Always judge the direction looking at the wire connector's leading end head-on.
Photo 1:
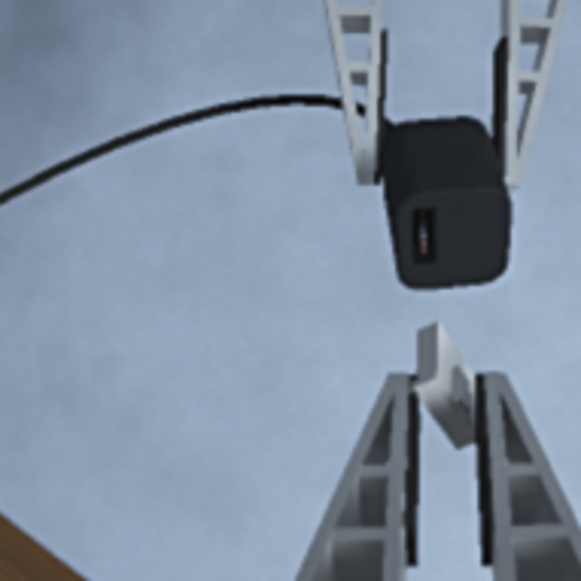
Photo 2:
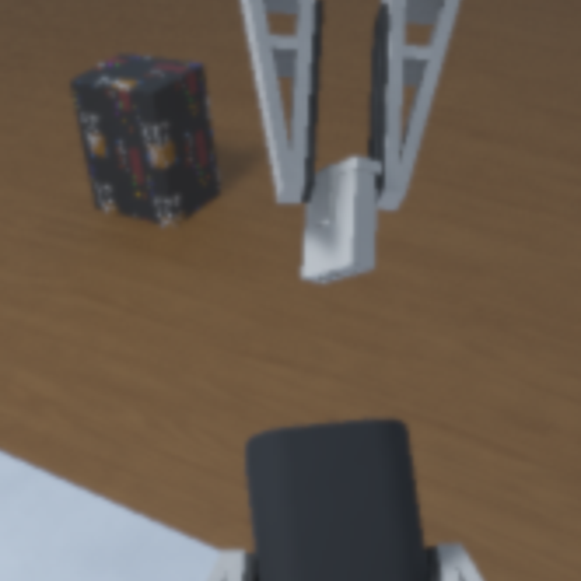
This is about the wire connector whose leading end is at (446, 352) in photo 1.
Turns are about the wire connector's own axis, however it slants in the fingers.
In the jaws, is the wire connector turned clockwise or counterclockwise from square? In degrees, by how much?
clockwise, 28 degrees
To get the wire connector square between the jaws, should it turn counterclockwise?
yes
